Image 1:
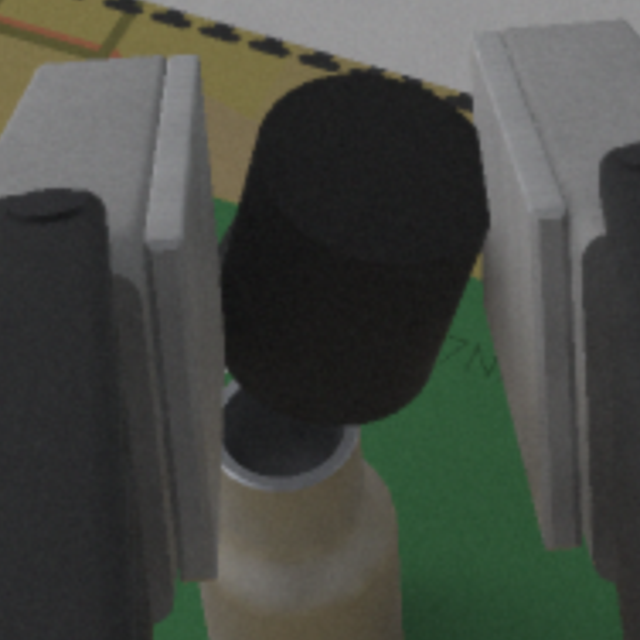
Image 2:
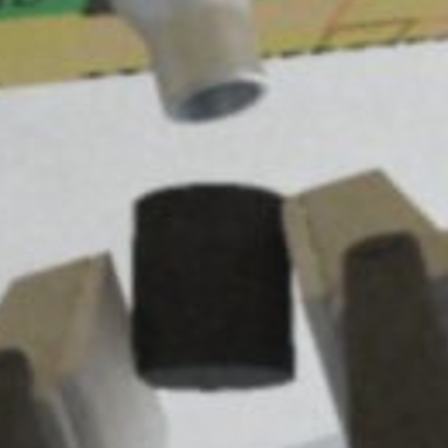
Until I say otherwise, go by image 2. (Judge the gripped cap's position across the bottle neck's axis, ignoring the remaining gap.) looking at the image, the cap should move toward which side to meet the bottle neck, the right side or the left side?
the right side
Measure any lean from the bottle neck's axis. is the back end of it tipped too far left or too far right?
left
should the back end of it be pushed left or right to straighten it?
right
